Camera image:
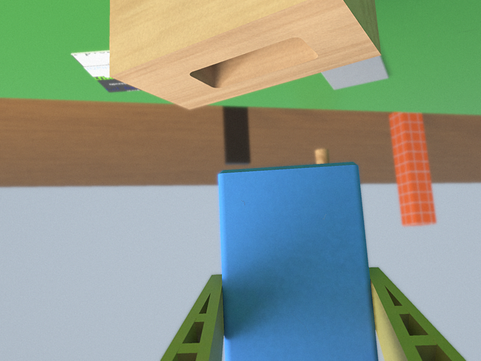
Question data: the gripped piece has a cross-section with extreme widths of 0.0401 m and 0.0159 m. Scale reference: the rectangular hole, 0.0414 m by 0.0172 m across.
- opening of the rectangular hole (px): (251, 65)
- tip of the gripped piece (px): (286, 170)
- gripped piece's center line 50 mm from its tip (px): (298, 346)
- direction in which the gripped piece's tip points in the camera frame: [-0.05, -0.98, 0.19]
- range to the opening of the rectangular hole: 14.3 cm
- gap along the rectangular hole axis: 36.6 mm
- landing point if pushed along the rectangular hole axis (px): (278, 57)
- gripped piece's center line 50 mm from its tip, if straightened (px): (298, 346)
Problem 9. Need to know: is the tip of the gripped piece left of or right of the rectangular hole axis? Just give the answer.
right
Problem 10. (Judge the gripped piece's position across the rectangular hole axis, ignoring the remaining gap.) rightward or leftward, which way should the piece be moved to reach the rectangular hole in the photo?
leftward
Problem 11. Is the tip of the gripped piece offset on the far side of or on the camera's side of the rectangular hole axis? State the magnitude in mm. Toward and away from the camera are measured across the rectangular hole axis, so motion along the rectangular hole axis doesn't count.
camera's side, 4.6 mm
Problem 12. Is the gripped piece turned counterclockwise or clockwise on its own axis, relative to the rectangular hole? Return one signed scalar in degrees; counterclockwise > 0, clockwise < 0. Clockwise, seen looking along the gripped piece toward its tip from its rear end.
-28
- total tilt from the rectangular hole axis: 0°
